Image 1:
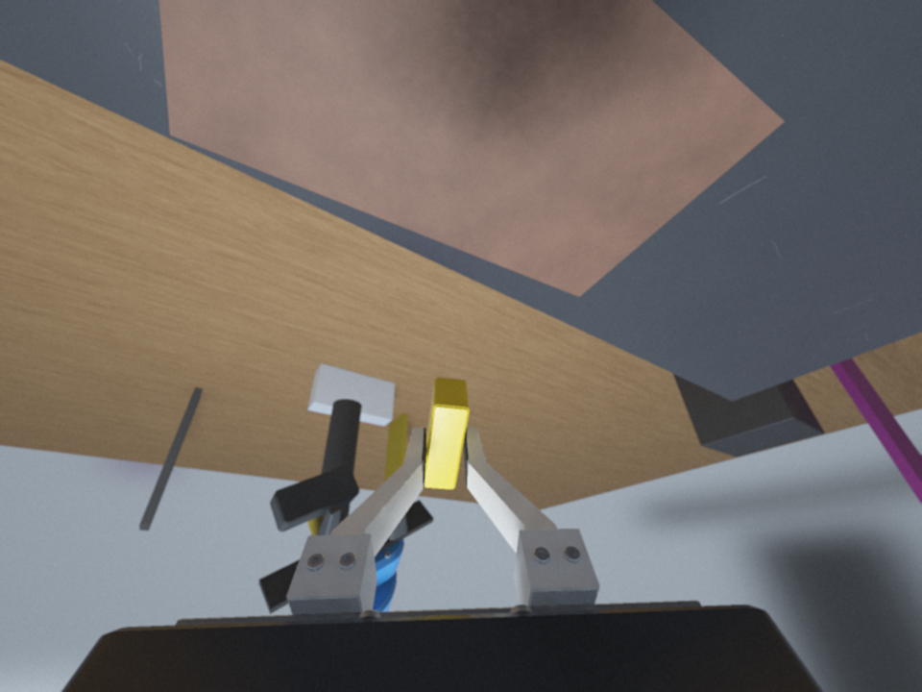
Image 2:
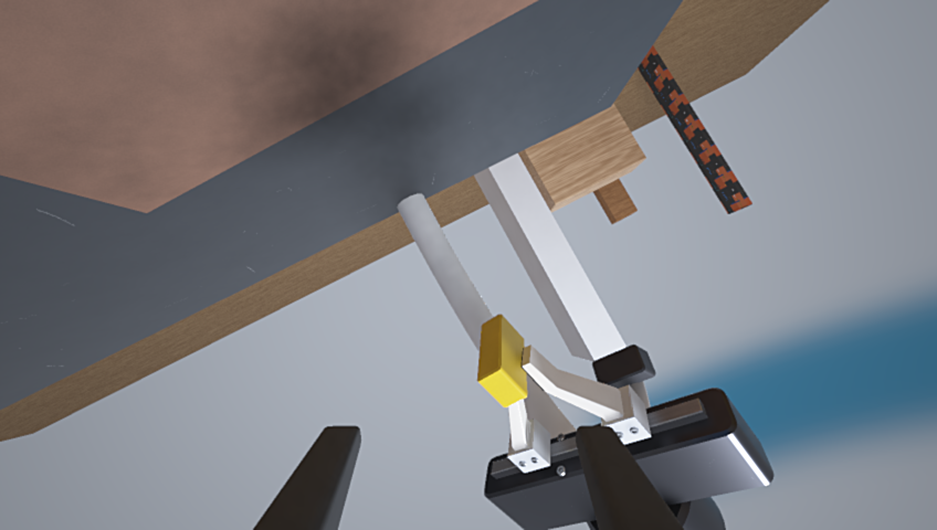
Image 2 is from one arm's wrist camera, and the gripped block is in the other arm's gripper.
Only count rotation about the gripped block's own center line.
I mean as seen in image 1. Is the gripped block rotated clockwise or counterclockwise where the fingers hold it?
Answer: clockwise
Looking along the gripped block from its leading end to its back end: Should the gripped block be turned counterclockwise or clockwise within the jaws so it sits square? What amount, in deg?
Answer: clockwise, 8°
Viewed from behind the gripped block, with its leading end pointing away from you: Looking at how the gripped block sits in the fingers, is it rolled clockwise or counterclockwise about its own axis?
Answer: clockwise
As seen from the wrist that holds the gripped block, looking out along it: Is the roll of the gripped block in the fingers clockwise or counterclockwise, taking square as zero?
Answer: clockwise
